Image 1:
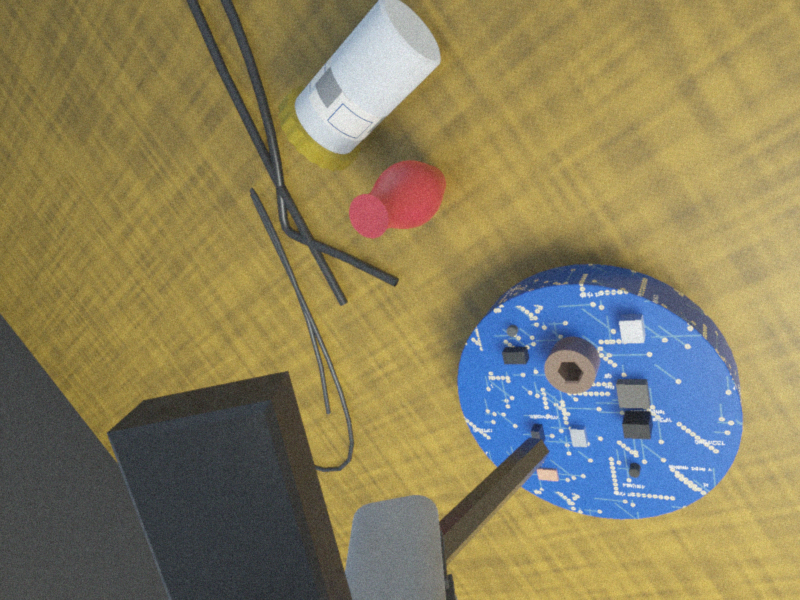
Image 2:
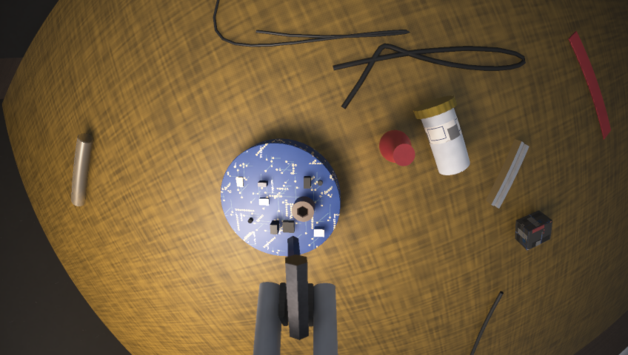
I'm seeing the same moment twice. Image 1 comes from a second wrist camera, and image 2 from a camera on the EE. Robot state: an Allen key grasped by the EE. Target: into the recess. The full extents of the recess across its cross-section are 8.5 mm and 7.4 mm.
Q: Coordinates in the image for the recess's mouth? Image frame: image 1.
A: (569, 372)
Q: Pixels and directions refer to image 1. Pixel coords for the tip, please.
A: (537, 448)
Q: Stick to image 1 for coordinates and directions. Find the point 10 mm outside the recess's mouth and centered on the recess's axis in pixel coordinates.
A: (562, 387)
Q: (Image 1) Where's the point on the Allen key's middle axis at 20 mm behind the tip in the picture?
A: (504, 482)
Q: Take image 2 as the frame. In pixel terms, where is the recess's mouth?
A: (302, 211)
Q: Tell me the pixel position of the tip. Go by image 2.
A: (293, 241)
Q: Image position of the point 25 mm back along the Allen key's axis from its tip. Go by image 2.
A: (294, 259)
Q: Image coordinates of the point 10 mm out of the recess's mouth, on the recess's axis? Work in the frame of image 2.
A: (300, 217)
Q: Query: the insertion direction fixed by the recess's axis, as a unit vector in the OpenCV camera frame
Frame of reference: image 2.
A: [0.10, -0.27, 0.96]
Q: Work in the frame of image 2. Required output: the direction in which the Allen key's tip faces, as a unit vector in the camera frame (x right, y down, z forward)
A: [-0.10, -0.13, 0.99]
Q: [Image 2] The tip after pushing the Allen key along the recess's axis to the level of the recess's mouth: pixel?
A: (302, 211)
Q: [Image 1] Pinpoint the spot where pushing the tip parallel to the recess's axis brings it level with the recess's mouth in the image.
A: (569, 372)
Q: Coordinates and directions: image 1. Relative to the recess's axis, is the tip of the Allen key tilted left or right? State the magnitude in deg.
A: 12 degrees right
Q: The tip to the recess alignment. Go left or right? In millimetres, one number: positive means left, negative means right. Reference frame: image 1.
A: 0
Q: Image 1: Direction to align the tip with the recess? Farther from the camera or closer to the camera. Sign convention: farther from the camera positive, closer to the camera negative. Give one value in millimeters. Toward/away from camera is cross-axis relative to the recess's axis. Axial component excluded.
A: 0
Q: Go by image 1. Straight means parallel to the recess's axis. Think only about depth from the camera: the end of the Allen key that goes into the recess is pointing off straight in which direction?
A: Away from the camera
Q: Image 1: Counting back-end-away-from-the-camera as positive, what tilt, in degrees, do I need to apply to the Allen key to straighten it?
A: 6 degrees
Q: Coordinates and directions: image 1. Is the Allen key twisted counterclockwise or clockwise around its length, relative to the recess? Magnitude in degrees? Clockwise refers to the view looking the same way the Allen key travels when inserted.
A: 0 degrees
